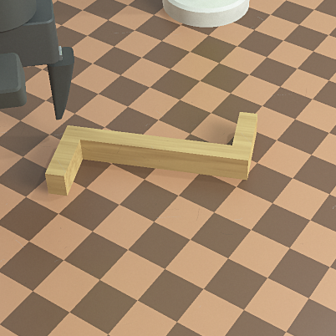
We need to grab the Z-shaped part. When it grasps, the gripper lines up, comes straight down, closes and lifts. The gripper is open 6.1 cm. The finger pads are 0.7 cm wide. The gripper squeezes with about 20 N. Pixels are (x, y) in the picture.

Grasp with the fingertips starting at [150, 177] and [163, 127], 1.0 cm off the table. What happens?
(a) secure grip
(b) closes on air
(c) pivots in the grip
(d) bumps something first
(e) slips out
a
